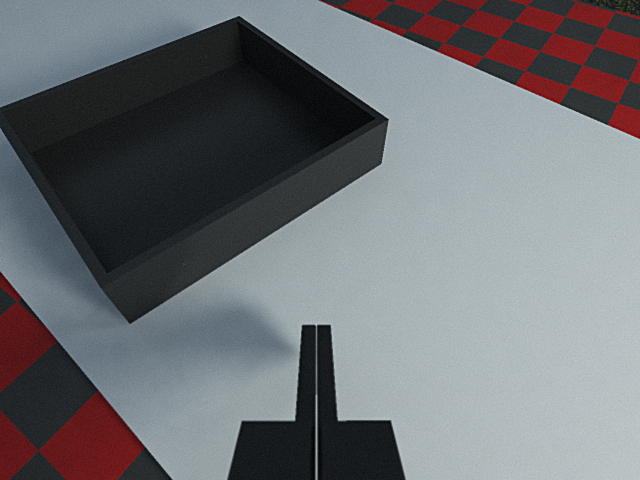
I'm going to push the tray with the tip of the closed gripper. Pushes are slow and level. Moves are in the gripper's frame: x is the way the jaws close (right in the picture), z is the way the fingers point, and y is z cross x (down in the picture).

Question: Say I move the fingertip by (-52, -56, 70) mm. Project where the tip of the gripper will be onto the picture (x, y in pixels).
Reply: (202, 157)

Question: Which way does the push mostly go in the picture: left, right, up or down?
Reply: up

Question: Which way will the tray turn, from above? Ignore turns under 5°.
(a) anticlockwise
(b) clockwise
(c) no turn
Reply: c
